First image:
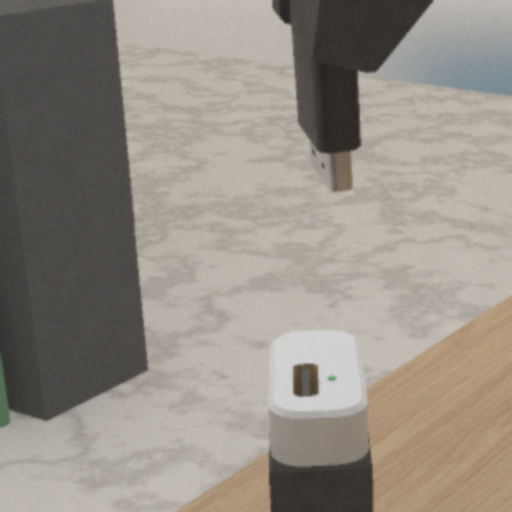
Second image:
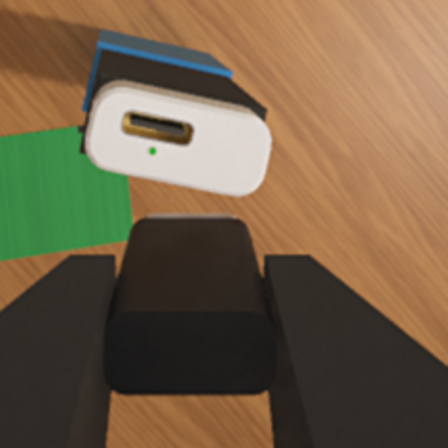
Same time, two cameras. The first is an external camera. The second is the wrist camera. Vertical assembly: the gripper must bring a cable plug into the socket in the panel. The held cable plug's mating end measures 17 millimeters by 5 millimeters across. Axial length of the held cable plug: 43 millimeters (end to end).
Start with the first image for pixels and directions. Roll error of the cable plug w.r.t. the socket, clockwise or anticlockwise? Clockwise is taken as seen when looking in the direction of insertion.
anticlockwise
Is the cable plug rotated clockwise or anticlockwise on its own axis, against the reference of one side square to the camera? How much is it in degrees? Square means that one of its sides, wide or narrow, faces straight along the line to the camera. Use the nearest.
anticlockwise, 13.9°
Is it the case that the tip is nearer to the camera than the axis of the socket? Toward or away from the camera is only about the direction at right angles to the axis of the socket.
no
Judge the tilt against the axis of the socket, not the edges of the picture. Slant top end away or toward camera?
away
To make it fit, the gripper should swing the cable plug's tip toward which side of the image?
Left
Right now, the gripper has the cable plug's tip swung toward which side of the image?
Right
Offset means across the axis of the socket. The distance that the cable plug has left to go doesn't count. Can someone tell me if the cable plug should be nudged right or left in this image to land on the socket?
It should be nudged left.
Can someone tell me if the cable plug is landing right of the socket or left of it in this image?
It's landing right of it.
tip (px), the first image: (331, 176)
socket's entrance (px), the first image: (305, 379)
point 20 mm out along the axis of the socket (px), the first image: (302, 292)
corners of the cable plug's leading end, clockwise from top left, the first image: (309, 162), (332, 159), (355, 190), (330, 193)
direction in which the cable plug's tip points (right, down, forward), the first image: [-0.02, 0.85, 0.53]
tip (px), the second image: (189, 228)
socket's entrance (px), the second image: (158, 128)
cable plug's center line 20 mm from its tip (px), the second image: (189, 272)
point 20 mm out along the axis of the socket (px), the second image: (164, 149)
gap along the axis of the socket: 43.6 mm
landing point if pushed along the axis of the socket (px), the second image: (168, 160)
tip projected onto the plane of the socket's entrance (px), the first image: (337, 370)
